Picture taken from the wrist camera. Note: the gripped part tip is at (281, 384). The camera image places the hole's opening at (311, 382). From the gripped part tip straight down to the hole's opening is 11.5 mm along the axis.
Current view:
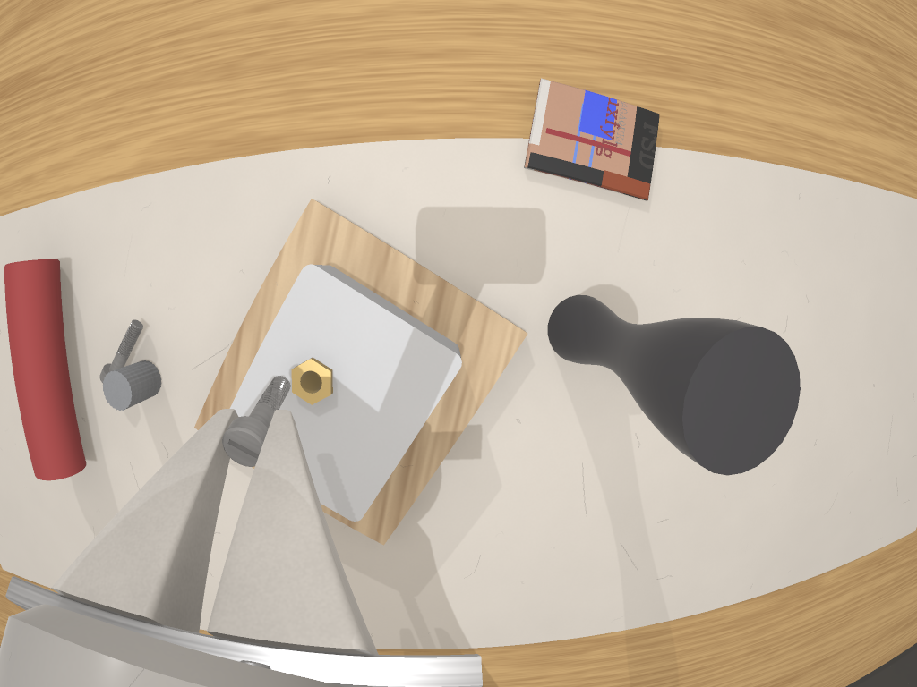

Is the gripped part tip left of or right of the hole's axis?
Left

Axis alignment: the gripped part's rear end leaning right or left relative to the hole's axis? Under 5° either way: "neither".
neither

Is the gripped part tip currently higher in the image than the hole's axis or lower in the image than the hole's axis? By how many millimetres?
2.0 mm higher

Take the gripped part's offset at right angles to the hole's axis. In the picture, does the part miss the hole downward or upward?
It misses upward in the picture.

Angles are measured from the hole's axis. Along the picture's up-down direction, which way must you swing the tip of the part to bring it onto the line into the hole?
Downward

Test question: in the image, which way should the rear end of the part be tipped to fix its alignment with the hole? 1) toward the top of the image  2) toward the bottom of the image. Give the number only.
1

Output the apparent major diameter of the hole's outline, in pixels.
23

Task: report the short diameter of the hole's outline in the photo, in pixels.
21

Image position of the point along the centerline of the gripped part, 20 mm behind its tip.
(258, 421)

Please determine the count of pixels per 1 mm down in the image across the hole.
3.1

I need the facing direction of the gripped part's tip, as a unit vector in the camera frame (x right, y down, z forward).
[-0.04, -0.40, 0.92]

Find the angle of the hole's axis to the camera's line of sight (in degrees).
21

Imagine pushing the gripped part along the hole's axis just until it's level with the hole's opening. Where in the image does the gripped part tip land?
(293, 375)

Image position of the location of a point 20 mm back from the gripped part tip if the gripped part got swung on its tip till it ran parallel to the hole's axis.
(254, 403)

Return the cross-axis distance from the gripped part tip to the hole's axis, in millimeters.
6.0
